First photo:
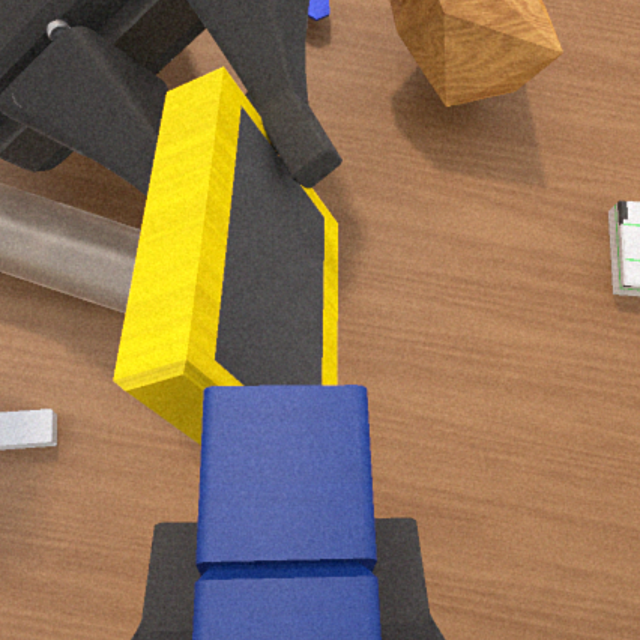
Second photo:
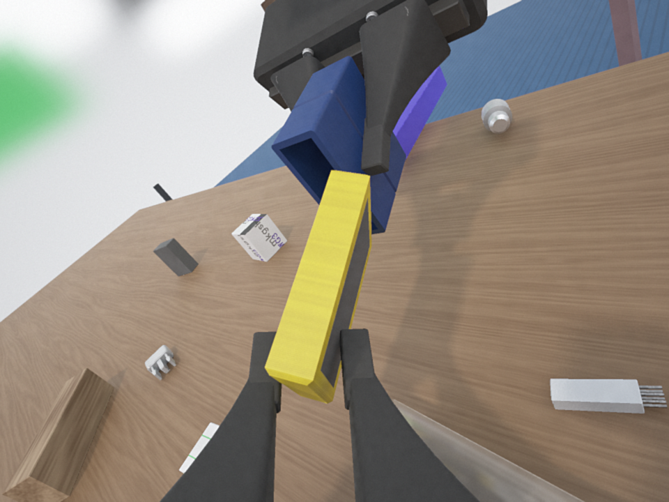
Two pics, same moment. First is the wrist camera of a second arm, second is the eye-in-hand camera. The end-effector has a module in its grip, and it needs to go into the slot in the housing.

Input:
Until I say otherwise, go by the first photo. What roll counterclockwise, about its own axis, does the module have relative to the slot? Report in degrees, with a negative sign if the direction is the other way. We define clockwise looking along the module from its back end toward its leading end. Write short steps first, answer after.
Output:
Across its leading end, its midline runs from (211, 453) to (263, 440)
Matched to the slot, that would run from (205, 445) to (268, 447)
So it's rolled about 30° clockwise
Answer: -30
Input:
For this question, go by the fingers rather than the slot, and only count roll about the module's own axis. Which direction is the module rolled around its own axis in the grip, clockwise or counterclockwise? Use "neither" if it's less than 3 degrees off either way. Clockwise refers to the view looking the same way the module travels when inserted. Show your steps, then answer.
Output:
Across its leading end, its midline runs from (211, 453) to (263, 440)
Square in the fingers, that would run from (214, 454) to (261, 438)
So it's rolled about 9° counterclockwise
Answer: Counterclockwise
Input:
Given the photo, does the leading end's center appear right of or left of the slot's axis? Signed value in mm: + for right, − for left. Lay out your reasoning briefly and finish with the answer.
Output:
Leading end at (237, 446), slot at (286, 460)
Gap along the axis ≈ 4.9 mm
Pushed straight in, it lands at (236, 475)
Its miss has a component of 49.7 px left
Scale that way ≈ 6.46 px/mm
Offset = 49.7 / 6.46 = 7.7 mm
Answer: -7.7
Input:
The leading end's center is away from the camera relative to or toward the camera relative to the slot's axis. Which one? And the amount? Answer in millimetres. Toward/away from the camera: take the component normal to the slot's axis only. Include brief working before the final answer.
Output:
The first photo: leading end at (237, 446), slot at (286, 460)
The second photo: leading end at (355, 210), slot at (332, 192)
Let g be the gap along the axis, d the offset away from the first photo's camera, and s the offset to the right in the first photo
s ≈ -7.7 mm
In the first photo it looks 2.2 mm out along the axis: 0.94 g - 0.33 d - 0.01 s = 2.2
In the second photo it looks 10.5 mm across the axis (right is positive): 0.77 d - 0.64 s = 10.5
Solving: g = 4.8 mm, d = 7.2 mm
Answer: 7.2 mm away
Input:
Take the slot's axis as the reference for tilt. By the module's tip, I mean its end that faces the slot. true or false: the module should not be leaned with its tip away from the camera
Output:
false
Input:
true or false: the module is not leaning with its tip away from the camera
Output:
true
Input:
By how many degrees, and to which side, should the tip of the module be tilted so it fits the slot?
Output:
3° to the right
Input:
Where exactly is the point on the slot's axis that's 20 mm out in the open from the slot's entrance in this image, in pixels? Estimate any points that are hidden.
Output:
(285, 343)
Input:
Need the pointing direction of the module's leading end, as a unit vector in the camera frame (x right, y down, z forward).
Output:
[0.00, 0.83, -0.56]
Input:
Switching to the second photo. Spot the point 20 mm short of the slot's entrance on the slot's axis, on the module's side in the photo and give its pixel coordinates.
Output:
(316, 232)
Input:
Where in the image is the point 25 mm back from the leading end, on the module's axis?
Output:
(338, 269)
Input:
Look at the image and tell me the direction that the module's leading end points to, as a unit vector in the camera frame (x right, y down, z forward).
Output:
[0.26, -0.87, 0.42]
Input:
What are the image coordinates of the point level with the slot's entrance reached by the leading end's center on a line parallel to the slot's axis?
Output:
(358, 200)
